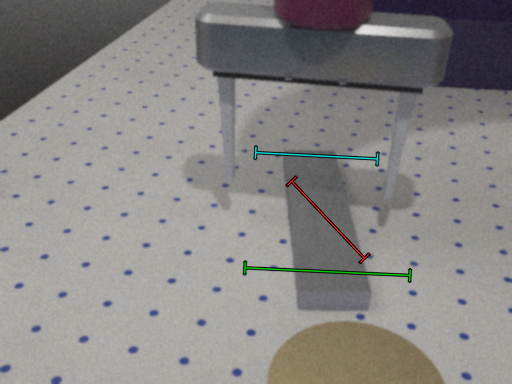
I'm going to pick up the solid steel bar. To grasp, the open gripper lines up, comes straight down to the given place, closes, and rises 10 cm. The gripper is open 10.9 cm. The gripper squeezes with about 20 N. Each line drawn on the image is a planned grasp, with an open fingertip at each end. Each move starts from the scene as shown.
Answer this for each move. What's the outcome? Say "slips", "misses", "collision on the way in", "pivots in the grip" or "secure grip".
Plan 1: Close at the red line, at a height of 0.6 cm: collision on the way in
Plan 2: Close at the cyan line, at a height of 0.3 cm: misses
